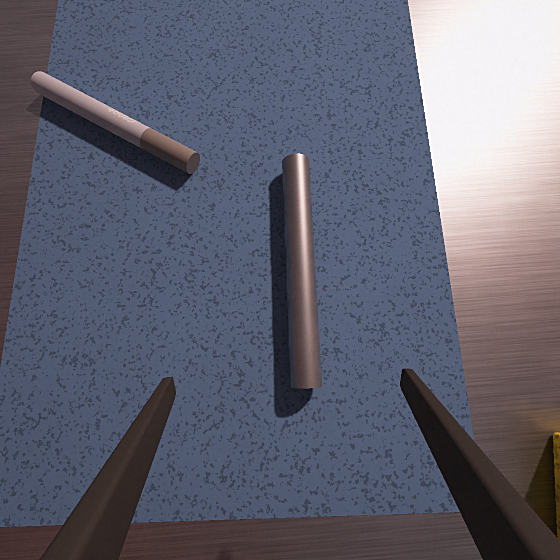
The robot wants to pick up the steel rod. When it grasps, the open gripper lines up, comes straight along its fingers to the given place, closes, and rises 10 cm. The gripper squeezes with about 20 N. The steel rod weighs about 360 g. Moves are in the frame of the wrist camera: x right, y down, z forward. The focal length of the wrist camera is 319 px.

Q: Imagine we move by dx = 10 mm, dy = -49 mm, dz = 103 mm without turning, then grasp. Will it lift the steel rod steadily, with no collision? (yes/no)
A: yes

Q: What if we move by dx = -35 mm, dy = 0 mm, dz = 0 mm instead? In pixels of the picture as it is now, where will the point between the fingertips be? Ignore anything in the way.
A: (187, 381)

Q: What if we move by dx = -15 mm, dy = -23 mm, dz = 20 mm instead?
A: (249, 310)

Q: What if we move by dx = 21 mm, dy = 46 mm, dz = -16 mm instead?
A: (358, 550)

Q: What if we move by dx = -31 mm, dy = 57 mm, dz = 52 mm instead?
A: (225, 459)

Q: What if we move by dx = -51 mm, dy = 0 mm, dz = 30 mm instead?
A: (170, 359)

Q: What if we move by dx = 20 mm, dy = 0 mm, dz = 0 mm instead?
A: (346, 381)

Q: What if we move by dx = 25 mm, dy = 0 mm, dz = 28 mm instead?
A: (343, 360)

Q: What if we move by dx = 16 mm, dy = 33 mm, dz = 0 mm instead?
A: (333, 474)
